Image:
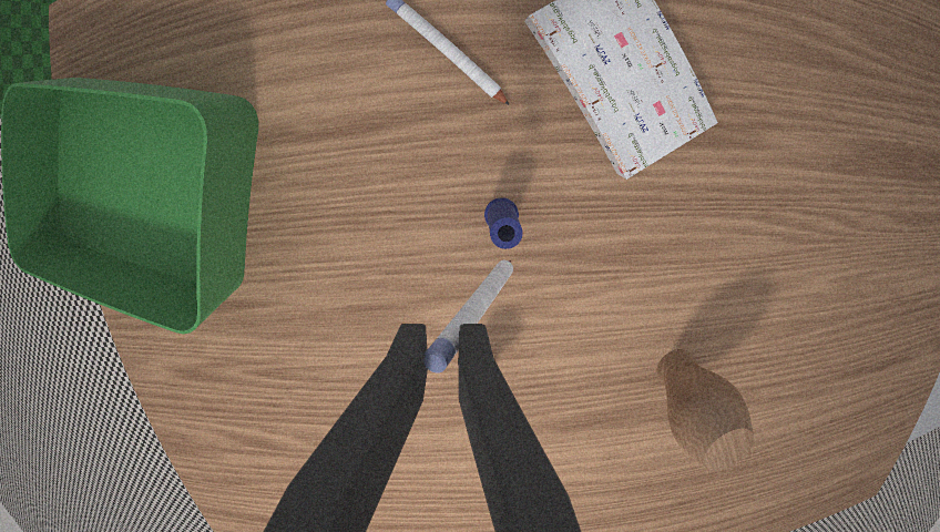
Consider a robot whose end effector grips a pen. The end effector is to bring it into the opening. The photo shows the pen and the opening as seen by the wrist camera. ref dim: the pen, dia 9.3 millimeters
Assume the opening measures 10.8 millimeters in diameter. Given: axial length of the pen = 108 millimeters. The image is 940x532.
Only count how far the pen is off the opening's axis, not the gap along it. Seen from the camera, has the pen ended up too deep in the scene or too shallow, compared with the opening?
Too deep
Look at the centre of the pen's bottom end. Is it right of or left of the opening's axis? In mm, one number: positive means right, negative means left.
-2
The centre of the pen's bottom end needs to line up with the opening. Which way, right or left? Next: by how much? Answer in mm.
right, 2 mm
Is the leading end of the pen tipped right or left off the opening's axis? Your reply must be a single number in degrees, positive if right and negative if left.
18.4
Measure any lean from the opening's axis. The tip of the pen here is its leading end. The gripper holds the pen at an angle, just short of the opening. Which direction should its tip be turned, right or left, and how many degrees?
Left, 18.4 degrees
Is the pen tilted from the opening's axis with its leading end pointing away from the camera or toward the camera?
away
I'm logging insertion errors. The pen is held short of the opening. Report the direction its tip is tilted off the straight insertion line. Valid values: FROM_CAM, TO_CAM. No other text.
FROM_CAM
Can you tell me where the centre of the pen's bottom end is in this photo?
(510, 261)
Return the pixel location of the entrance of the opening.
(506, 233)
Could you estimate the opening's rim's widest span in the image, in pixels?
18 px
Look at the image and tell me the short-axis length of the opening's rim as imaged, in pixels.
17 px
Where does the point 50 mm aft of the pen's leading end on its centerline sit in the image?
(483, 297)
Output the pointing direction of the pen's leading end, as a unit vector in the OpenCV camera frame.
[0.33, -0.34, 0.88]
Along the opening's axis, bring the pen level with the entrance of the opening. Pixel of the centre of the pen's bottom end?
(506, 244)
